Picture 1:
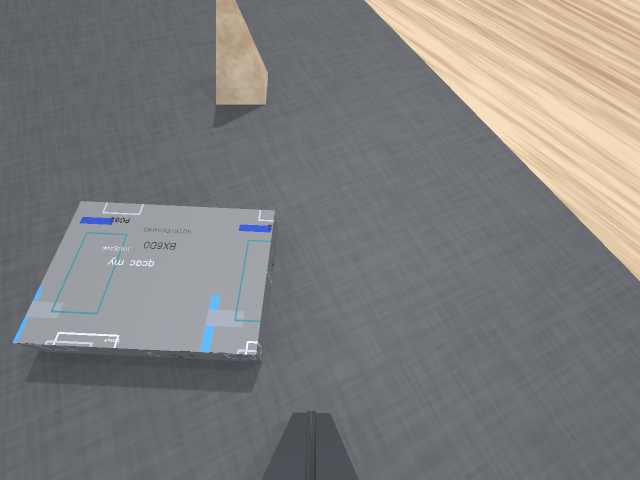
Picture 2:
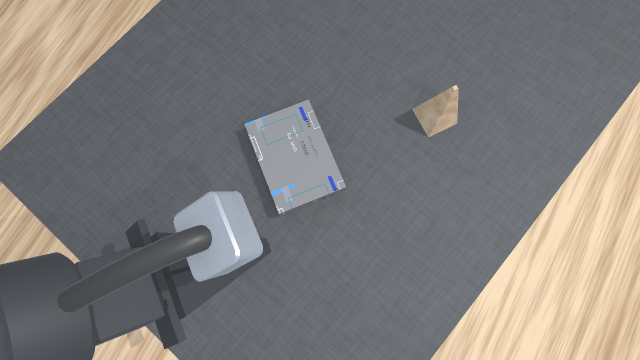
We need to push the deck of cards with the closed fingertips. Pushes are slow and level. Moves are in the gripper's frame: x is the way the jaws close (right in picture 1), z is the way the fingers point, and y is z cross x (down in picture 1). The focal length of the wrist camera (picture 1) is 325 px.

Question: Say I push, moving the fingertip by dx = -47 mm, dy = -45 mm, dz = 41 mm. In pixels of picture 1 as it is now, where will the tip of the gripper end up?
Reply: (213, 272)

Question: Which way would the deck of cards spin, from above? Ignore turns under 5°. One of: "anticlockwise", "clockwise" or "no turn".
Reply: anticlockwise

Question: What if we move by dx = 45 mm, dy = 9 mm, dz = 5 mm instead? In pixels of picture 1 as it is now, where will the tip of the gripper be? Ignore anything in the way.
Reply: (423, 433)
